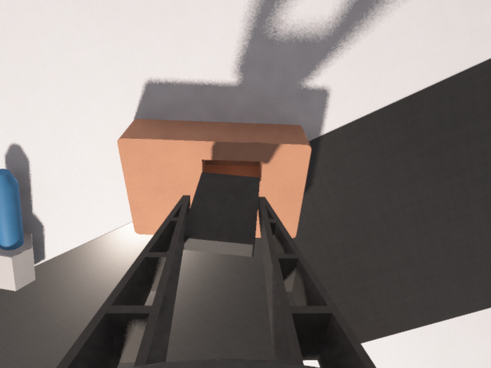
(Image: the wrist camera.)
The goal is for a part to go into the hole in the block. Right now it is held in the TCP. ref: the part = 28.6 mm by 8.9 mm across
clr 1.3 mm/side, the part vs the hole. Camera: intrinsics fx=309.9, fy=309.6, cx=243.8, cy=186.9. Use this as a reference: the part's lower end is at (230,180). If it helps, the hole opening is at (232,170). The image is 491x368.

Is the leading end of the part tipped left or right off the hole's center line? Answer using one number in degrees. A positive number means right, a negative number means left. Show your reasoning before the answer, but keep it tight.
Leading end at (230,180)
30 mm back along its center line: (222,225)
If it were straight, that would be at (229,218)
The difference has a component of 6.5 px left
At about 2.39 px/mm, that's 6.5 / 2.39 = 2.7 mm
Its rear end leans asin(2.7 / 30) = 5° that way, so its leading end points right
Answer: +5

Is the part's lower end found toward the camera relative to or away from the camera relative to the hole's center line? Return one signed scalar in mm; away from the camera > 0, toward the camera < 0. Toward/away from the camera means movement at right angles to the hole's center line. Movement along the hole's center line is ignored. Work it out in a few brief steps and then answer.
Leading end at (230,180), hole at (232,170)
Gap along the axis ≈ 10.3 mm
Pushed straight in, it lands at (231,170)
Its miss has a component of 0.2 px away from the camera
Scale that way ≈ 1.66 px/mm
Offset = 0.2 / 1.66 = 0.1 mm
Answer: +0.1

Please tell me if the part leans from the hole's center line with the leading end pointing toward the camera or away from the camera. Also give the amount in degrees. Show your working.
If it were straight, the part would be seen about 32° from end-on
It's seen about 39° from end-on
Its rear end leans 39 - 32 = 7° away from the camera, so its leading end points toward the camera
Answer: toward, 7°

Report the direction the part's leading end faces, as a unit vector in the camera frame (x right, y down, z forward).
[0.09, -0.64, 0.76]

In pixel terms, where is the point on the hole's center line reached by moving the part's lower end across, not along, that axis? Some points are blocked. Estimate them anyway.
(231,180)
